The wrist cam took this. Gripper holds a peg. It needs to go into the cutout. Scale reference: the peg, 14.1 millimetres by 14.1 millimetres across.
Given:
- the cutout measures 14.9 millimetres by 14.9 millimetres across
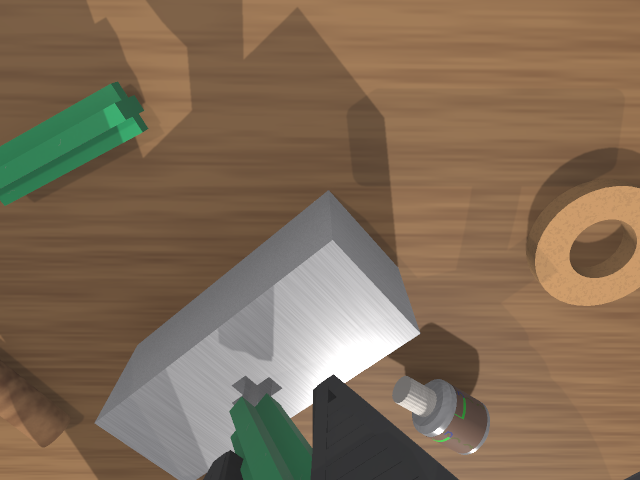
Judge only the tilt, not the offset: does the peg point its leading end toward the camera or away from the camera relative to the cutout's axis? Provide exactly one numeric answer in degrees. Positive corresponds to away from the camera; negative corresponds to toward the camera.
+31
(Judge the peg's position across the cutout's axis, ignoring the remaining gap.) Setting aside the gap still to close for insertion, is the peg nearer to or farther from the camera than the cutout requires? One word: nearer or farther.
nearer
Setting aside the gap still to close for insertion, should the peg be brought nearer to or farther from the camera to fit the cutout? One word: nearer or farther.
farther
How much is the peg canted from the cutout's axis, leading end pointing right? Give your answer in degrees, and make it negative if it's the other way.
-12
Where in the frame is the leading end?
[255, 420]
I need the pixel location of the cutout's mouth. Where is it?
[256, 395]
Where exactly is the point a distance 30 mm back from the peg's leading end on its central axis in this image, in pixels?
[279, 468]
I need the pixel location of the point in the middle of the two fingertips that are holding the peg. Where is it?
[286, 432]
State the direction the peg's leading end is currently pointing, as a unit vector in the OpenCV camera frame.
[-0.30, 0.05, 0.95]
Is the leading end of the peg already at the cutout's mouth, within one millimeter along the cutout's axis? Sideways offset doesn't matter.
No
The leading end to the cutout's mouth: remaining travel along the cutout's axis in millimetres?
11 mm
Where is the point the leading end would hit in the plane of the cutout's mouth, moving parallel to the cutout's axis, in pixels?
[259, 390]
